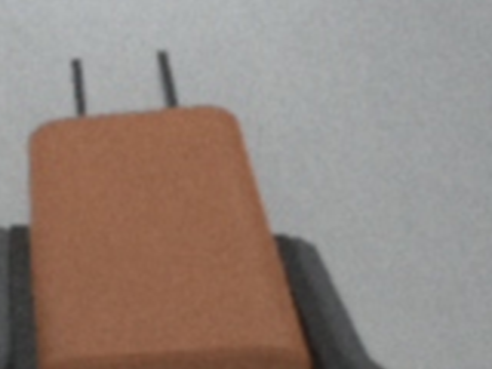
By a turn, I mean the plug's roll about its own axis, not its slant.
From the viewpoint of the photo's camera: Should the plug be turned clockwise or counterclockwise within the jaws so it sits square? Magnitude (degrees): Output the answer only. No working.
clockwise, 10°
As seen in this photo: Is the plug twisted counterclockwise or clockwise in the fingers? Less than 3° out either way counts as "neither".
counterclockwise
